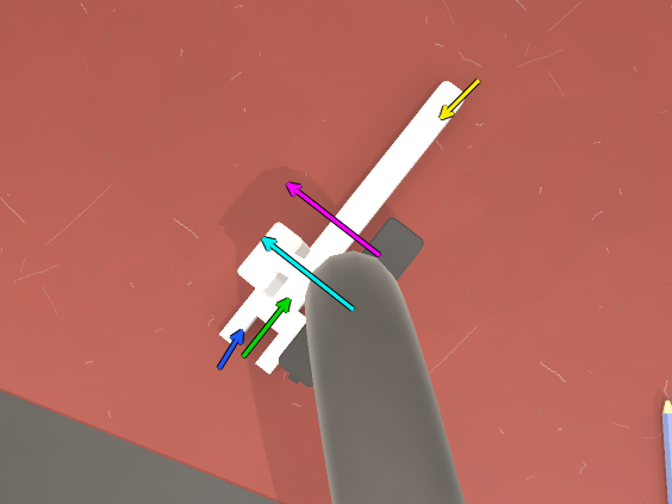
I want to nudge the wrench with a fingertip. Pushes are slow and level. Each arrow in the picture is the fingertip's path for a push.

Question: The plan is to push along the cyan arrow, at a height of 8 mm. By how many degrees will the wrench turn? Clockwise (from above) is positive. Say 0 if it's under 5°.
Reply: 24

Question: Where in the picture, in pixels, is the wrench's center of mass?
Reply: (342, 232)

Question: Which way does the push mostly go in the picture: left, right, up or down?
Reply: left

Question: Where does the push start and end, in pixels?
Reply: From (352, 308) to (264, 239)
